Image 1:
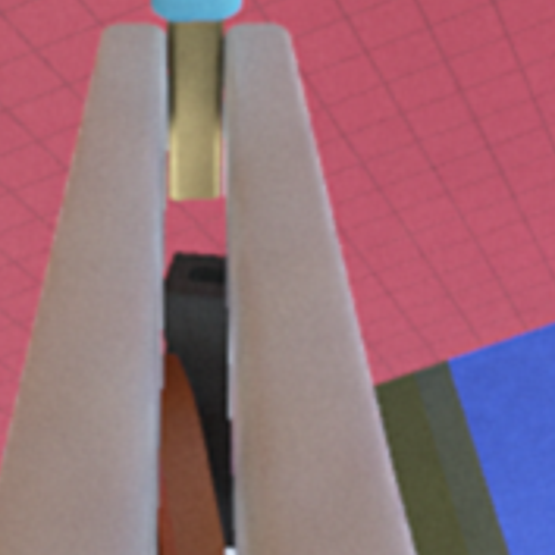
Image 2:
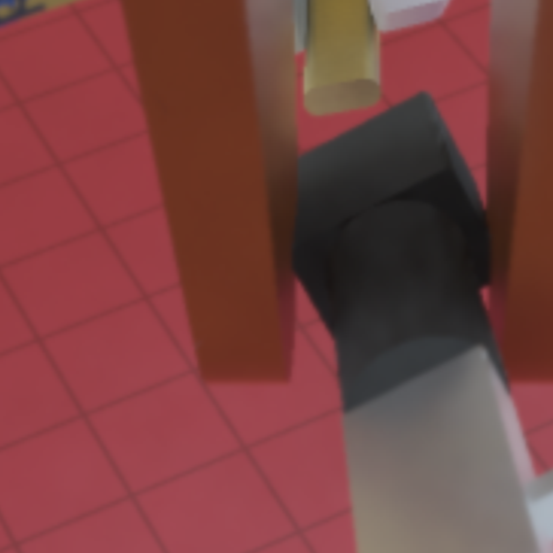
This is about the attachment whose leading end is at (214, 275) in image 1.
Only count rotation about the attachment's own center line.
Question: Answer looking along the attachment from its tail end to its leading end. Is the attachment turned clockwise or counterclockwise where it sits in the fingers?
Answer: Counterclockwise

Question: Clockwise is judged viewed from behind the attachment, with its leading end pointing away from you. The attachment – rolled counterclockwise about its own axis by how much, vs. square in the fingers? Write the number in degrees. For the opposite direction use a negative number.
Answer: 27
